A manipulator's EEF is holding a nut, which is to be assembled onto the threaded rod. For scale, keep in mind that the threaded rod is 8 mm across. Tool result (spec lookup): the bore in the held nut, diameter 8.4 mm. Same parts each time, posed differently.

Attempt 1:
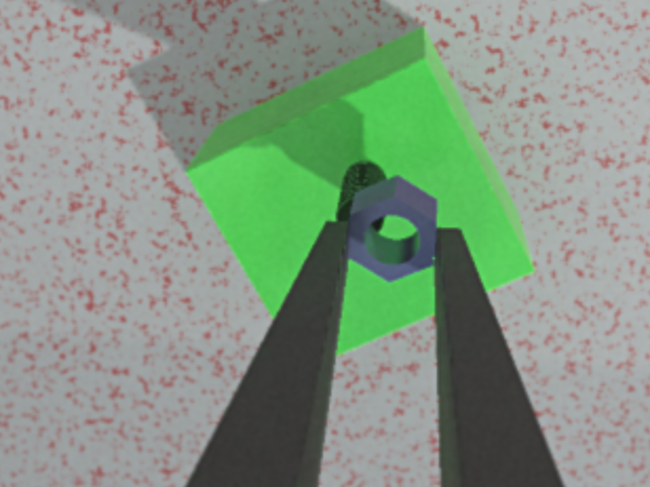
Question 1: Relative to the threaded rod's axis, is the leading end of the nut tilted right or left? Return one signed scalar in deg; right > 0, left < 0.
+3

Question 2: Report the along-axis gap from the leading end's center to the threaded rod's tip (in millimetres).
1

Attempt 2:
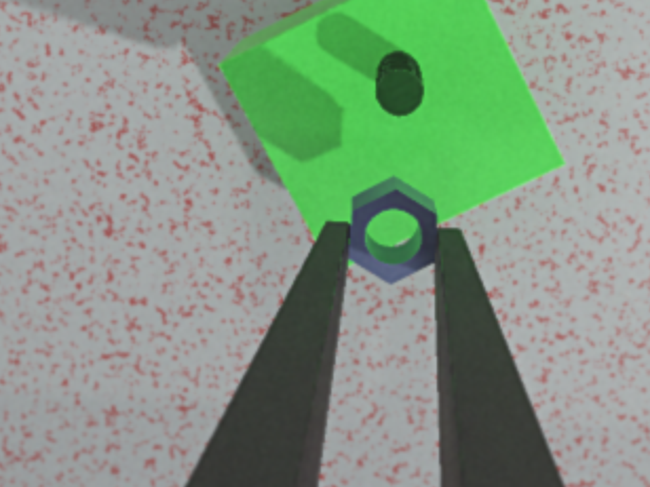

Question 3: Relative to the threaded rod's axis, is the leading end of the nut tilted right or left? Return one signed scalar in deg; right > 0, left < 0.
-2

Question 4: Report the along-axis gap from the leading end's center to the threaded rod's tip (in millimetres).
5

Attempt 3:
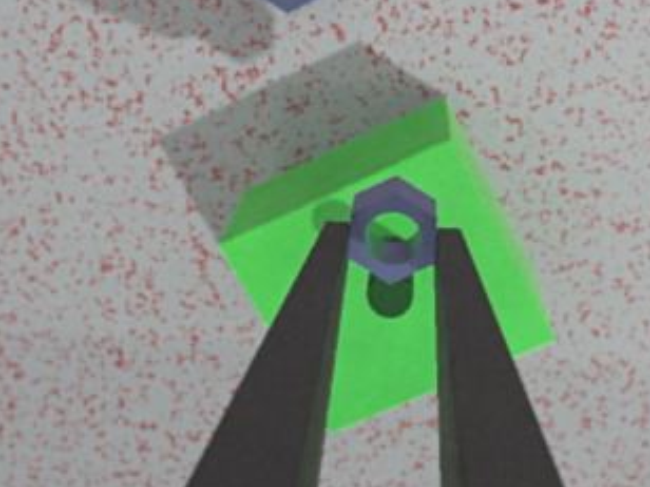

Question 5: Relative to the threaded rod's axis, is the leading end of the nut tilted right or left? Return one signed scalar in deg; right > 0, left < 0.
0

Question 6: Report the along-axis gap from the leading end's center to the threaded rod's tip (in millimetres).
3

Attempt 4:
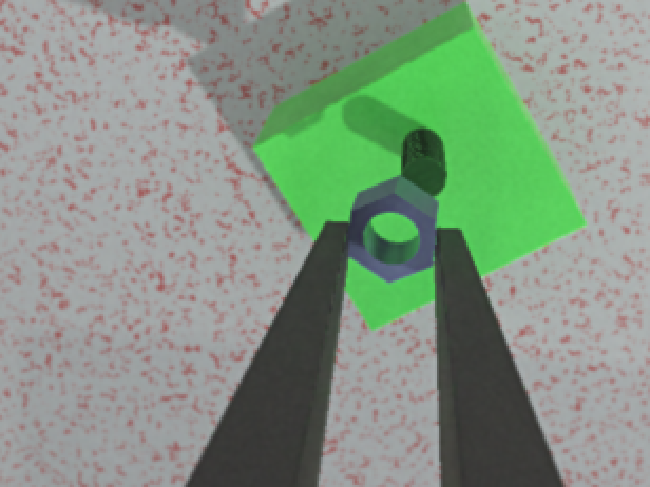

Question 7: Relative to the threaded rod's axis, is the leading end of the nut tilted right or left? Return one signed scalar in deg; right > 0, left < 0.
+6

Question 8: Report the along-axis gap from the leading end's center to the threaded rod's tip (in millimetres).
10

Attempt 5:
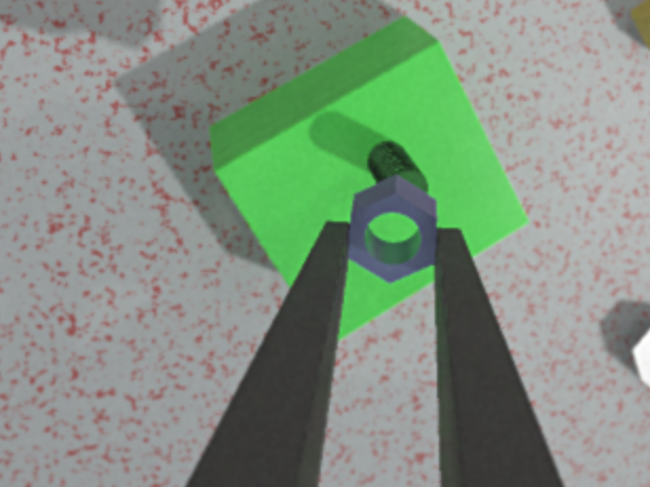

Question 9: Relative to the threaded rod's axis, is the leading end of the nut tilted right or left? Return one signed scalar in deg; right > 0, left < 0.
+17

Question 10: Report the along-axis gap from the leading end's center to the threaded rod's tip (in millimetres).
12

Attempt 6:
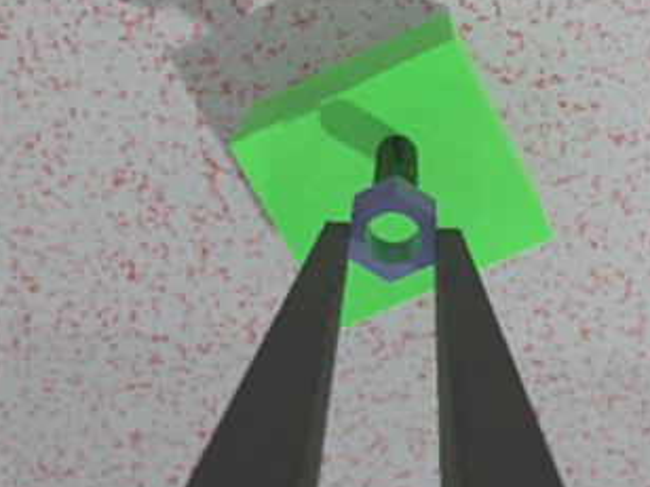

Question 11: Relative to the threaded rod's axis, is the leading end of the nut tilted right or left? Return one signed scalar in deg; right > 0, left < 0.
0

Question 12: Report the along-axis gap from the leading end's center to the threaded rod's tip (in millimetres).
12

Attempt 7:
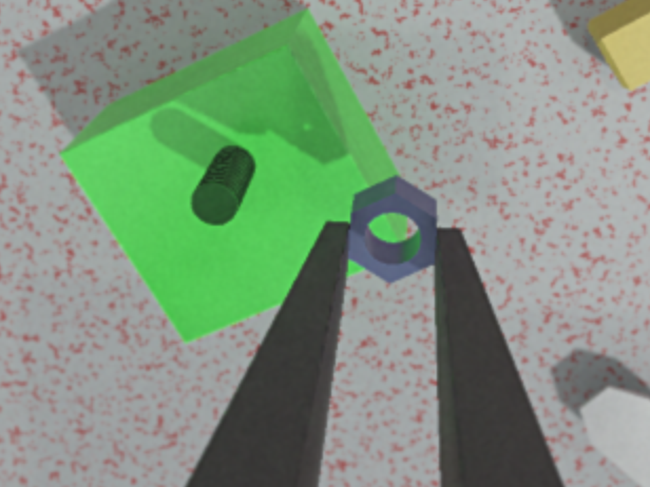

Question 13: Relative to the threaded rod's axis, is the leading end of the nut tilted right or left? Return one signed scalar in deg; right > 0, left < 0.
0

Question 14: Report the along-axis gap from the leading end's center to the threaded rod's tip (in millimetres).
2

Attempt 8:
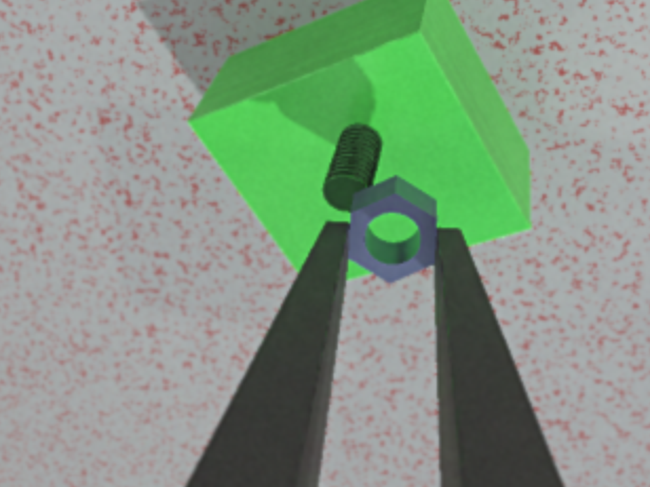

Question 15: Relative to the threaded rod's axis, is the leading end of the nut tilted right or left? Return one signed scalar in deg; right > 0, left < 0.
-3

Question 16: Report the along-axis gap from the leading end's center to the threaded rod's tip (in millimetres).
2
